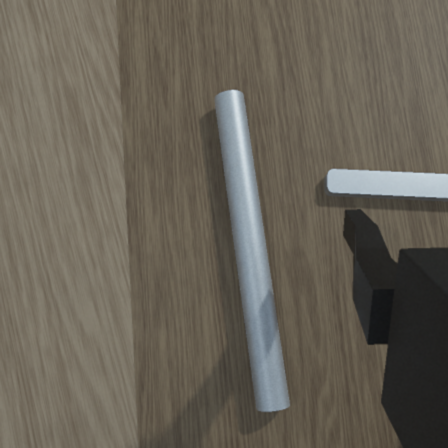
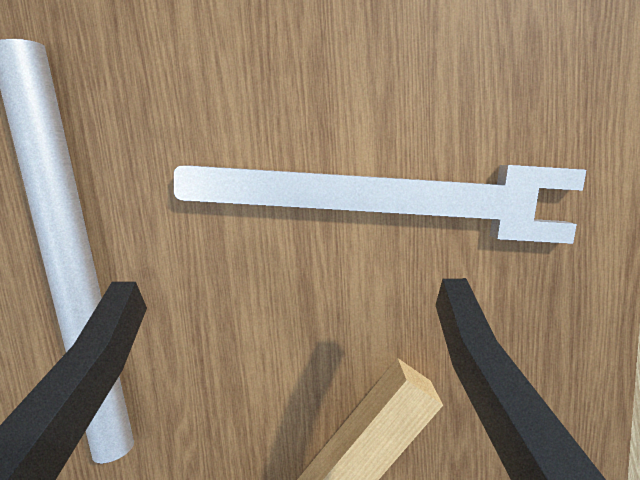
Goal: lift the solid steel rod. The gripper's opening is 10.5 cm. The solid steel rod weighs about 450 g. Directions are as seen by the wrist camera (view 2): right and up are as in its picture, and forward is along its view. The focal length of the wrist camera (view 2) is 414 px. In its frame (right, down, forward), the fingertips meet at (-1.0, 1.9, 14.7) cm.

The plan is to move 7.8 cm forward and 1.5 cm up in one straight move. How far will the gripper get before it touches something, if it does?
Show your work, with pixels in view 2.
Path of the gripper's tip: (290, 293) to (299, 247)
Height above the table: 5.8 cm to -2.1 cm
After 5.5 cm, a finger hits the table at (191, 269).
Answer: About 5.5 cm

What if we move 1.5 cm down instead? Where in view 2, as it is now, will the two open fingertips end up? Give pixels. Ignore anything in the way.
(141, 338) and (438, 335)

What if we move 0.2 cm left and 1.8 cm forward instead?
(155, 289) and (419, 286)

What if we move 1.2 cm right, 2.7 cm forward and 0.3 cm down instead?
(199, 294) and (450, 291)

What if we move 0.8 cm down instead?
(141, 317) and (438, 314)
